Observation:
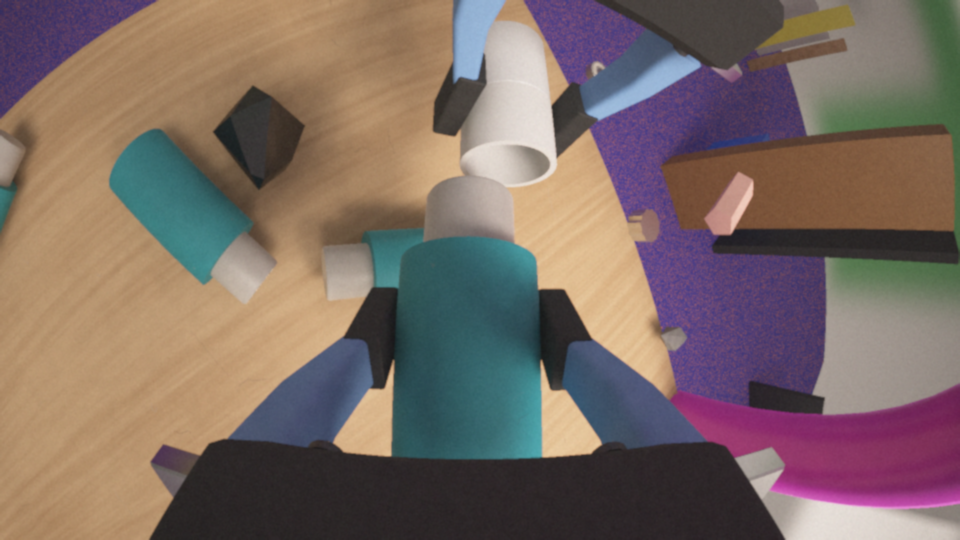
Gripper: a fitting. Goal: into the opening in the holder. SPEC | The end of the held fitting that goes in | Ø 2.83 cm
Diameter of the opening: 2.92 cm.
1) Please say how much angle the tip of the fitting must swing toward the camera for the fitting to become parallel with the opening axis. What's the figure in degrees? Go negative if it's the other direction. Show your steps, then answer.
If it were straight, the fitting would be seen about 66° from end-on
It's seen about 59° from end-on
Its rear end leans 66 - 59 = 7° toward the camera, so its tip points away from the camera
Final answer: 7
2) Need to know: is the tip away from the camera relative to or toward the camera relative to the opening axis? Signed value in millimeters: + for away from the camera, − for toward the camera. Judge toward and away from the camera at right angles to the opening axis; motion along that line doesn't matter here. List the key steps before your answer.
Tip at x=469, y=198, opening at x=508, y=166
Gap along the axis ≈ 12.7 mm
Pushed straight in, it lands at x=470, y=164
Its miss has a component of 1.9 px toward the camera
Scale that way ≈ 1.39 px/mm
Offset = 1.9 / 1.39 = 1.4 mm
Final answer: -1.4
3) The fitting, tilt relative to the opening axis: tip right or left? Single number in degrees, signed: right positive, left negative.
0
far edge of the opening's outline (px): x=506, y=184
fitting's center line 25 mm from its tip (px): x=468, y=269
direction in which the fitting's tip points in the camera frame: [0.00, -0.94, 0.35]
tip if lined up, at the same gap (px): x=509, y=200
